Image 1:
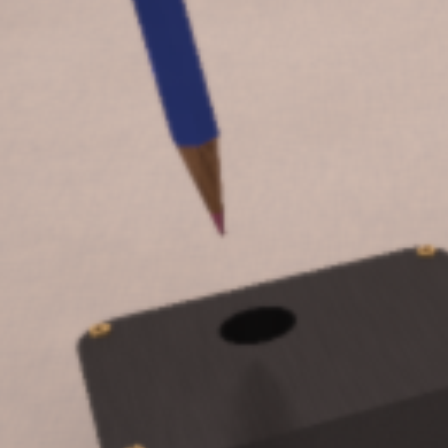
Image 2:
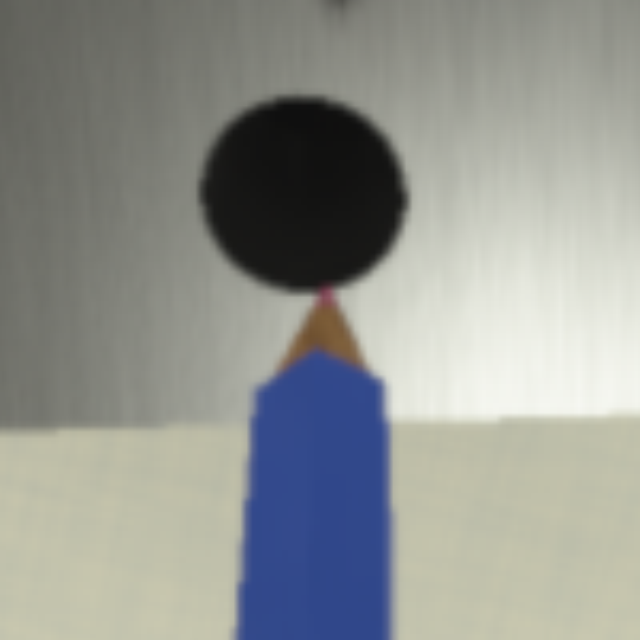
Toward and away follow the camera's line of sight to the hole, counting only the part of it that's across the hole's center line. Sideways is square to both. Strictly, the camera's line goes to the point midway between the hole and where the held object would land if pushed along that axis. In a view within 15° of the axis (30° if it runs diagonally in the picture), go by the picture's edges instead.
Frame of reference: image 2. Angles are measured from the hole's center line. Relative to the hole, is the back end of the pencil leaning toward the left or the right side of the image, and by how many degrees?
Toward the right side, 3 degrees
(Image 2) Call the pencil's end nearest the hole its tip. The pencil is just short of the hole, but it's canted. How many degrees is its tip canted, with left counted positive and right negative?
+3°
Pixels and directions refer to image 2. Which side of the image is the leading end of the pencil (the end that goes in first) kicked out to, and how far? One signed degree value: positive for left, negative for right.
3°
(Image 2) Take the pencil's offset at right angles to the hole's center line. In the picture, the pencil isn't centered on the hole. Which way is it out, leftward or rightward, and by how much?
Rightward, 3.1 mm
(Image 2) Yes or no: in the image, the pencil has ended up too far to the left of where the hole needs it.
No
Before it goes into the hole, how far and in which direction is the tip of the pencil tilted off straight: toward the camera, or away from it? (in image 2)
2° away from the camera
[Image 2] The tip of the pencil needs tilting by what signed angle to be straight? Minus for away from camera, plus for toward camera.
+2°
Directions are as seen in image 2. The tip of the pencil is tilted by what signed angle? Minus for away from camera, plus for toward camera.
-2°
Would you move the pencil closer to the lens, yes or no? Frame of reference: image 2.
No
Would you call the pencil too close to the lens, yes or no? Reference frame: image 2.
Yes
